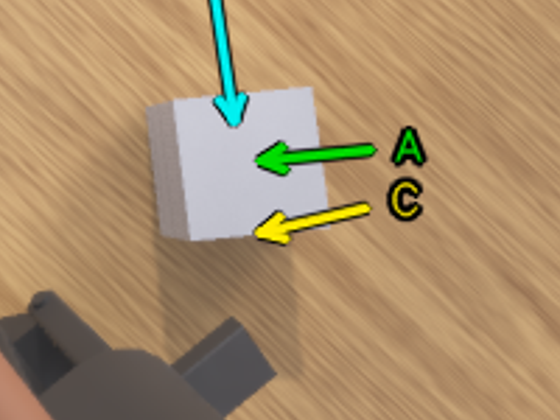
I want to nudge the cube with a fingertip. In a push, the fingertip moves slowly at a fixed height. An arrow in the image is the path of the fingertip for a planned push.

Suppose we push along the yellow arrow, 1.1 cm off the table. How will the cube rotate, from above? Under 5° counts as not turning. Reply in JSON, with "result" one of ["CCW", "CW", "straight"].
{"result": "CW"}
